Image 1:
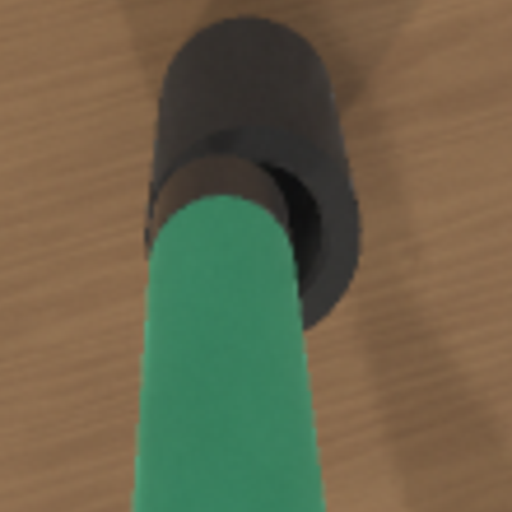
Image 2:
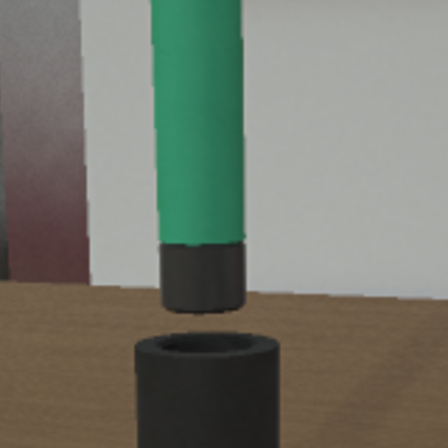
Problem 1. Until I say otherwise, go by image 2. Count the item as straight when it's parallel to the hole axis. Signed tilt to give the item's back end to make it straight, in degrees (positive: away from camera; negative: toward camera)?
+2°
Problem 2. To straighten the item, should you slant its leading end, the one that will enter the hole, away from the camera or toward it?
toward
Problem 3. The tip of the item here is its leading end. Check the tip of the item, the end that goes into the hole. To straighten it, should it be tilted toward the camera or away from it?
Toward the camera
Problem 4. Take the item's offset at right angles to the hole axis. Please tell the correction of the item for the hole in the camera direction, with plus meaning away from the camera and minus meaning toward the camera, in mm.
-7 mm
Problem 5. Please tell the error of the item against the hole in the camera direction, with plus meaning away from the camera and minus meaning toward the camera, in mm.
+7 mm
